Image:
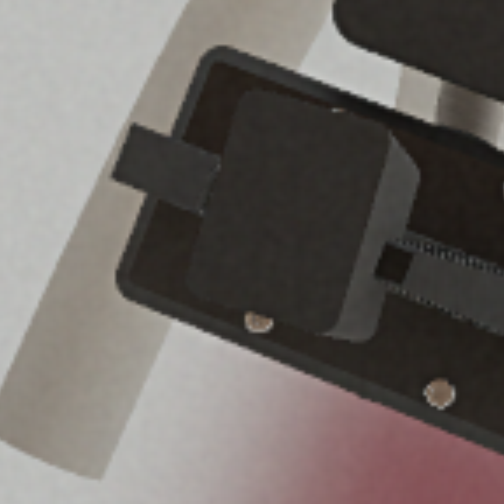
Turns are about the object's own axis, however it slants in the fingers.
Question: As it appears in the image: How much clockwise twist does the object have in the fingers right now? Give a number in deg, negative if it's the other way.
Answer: -5
